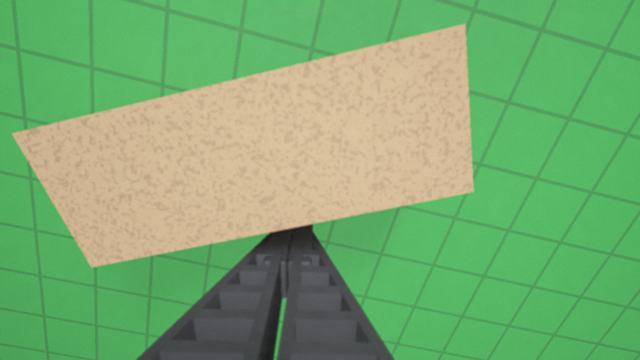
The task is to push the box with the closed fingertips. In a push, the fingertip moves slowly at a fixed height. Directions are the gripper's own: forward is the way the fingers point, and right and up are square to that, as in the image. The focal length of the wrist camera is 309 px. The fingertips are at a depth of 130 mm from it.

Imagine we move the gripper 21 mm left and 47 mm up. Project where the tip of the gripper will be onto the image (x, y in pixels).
(234, 125)

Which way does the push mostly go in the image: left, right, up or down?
up

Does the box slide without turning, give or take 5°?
No.
